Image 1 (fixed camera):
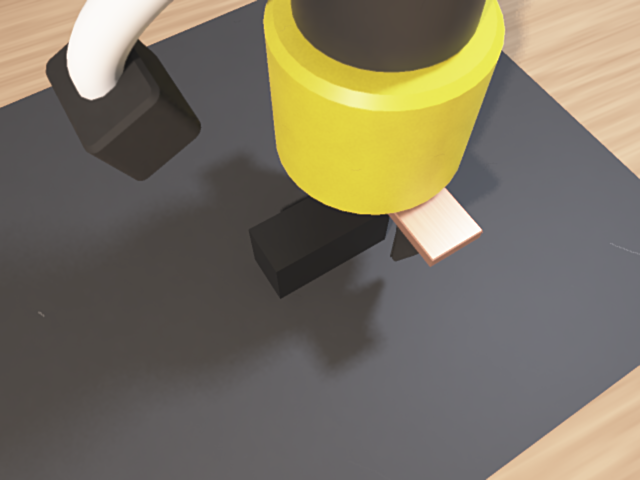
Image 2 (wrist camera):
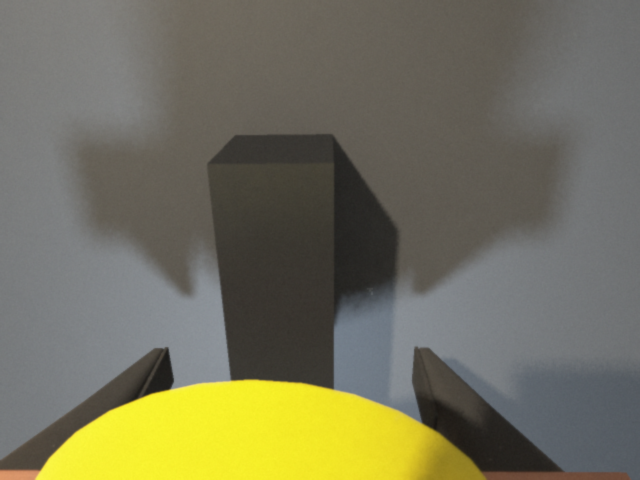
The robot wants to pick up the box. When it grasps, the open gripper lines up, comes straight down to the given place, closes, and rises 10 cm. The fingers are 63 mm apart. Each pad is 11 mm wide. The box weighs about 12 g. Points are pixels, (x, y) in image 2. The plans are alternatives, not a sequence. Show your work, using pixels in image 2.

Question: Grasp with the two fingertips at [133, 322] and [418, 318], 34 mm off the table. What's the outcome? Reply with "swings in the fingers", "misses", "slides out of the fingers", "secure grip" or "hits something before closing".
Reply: Way in: clear.
Between the pads: nothing. They close 4 mm short of it.
Answer: misses

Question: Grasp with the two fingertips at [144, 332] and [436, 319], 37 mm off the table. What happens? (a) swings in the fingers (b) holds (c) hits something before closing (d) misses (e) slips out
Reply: Way in: clear.
Between the pads: nothing. They close 6 mm short of it.
Answer: d

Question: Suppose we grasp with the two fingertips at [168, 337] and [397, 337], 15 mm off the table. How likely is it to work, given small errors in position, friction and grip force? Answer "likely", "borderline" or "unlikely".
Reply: Way in: clear.
The fingers overlap it by 16 mm from their tips.
Width at the pads: 25 mm
Once gripped, the pads press on it head-on.
Weight: about 12 g
Center of mass: [283, 268], 22 mm horizontally from the middle of where it's gripped
The pads can hold that.
Answer: likely
